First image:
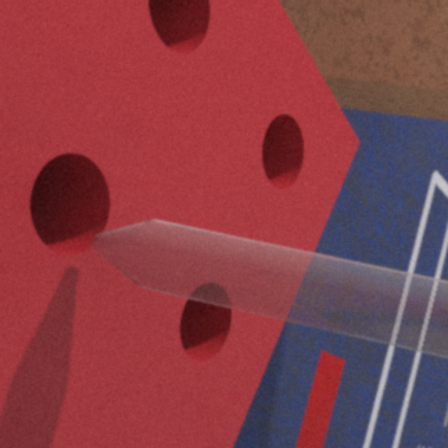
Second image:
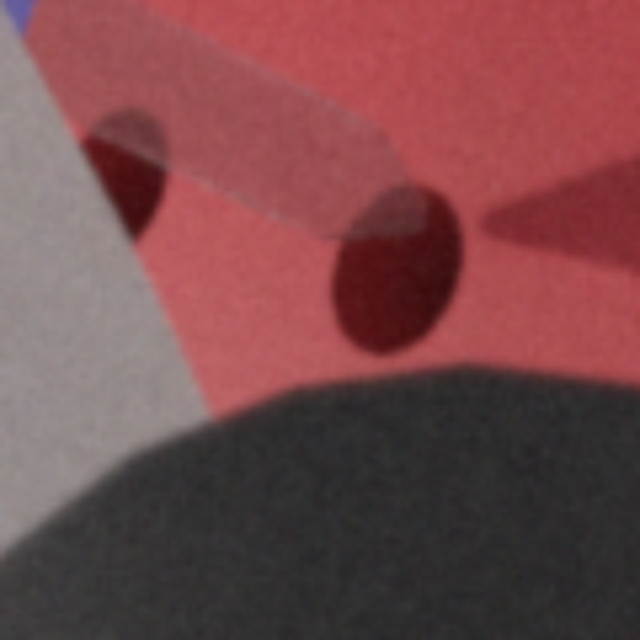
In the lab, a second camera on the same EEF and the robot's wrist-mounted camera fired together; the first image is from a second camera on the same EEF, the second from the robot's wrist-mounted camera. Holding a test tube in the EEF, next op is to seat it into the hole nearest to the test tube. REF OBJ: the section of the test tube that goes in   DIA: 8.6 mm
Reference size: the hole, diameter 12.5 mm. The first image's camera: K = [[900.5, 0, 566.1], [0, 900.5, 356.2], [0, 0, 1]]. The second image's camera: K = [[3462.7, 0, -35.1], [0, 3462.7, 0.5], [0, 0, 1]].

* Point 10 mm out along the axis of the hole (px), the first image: (141, 215)
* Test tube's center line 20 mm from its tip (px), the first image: (240, 273)
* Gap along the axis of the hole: 2.5 mm
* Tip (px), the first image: (98, 242)
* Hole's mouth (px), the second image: (396, 269)
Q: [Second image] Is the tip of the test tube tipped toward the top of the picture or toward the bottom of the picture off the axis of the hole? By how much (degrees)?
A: 3° down
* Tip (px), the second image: (415, 216)
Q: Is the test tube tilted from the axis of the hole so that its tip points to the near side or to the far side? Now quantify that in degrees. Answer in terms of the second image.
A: 1° to the far side
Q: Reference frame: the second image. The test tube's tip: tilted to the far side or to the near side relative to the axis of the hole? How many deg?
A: 1° to the far side
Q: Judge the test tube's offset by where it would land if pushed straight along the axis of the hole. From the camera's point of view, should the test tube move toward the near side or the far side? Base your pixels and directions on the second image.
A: Toward the far side.
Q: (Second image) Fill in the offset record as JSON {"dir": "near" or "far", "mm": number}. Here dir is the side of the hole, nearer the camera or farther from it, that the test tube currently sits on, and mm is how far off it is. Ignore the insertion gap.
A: {"dir": "near", "mm": 2.5}
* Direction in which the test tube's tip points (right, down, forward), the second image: [0.72, 0.35, 0.60]
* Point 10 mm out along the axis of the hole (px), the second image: (296, 230)
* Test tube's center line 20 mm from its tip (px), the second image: (218, 118)
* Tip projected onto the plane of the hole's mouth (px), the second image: (440, 226)
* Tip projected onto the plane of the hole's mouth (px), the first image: (81, 239)
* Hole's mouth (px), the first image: (72, 204)
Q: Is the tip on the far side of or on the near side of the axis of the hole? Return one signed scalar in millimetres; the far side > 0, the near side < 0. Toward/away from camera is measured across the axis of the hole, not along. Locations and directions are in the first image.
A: 2.2
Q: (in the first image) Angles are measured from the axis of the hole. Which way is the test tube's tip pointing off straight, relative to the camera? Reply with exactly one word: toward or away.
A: toward
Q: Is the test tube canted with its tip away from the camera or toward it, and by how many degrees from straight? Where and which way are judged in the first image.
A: Tip toward the camera, 2°
